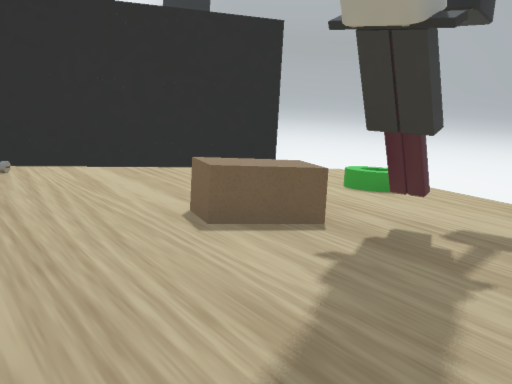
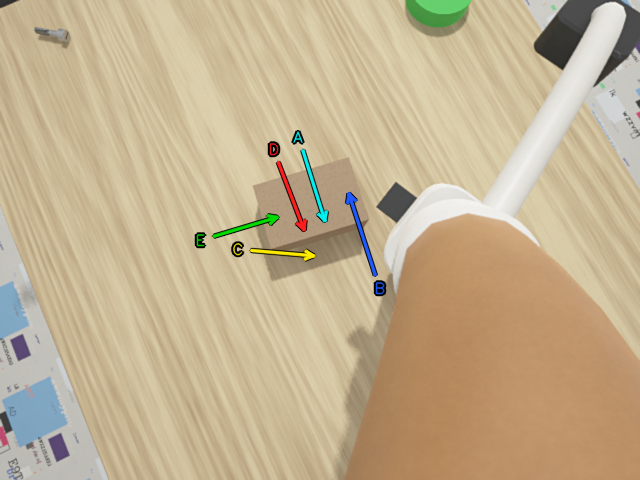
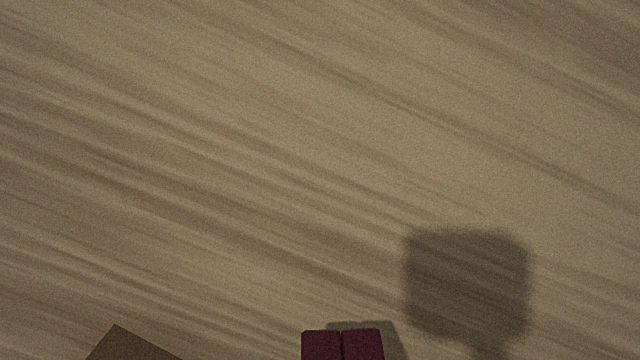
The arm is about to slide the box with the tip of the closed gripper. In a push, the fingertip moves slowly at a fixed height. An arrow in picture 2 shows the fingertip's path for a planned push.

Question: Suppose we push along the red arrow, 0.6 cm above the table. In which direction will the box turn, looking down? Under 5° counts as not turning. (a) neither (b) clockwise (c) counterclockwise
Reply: c
